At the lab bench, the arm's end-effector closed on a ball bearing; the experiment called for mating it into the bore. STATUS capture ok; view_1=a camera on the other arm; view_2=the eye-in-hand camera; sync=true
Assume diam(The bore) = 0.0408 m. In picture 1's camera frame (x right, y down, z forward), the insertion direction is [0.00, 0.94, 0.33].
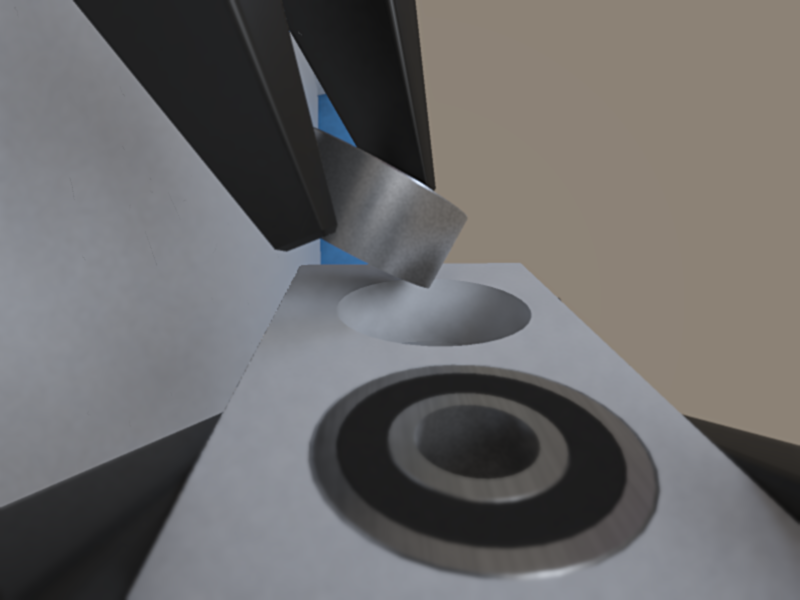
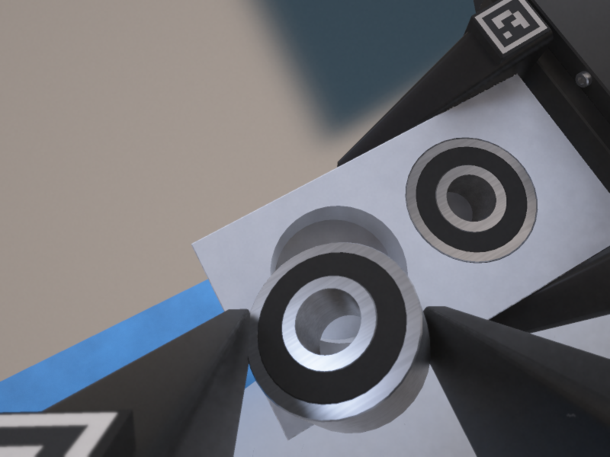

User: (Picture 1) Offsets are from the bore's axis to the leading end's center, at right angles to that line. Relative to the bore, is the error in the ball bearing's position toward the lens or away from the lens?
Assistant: Away from the lens
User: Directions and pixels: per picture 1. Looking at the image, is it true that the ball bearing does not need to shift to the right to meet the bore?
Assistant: No
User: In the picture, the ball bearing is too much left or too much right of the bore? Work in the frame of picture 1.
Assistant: Too much left
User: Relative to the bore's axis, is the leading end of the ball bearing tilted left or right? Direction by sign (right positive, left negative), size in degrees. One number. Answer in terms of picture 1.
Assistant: -28
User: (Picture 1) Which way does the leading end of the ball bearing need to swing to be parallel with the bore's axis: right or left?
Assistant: Right
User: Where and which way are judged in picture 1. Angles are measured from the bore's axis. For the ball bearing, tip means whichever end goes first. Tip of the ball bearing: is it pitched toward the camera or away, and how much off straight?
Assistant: Toward, 10°
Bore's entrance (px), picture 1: [432, 306]
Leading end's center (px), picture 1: [349, 243]
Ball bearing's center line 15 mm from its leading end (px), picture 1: [381, 182]
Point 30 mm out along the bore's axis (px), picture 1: [437, 160]
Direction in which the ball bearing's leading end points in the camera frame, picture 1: [-0.47, 0.87, 0.13]
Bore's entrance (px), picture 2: [338, 271]
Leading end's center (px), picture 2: [348, 344]
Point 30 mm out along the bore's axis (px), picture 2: [350, 255]
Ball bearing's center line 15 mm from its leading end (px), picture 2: [330, 323]
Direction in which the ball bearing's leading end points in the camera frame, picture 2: [0.36, 0.54, 0.76]
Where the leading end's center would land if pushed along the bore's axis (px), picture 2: [343, 341]
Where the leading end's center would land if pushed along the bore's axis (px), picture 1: [350, 294]
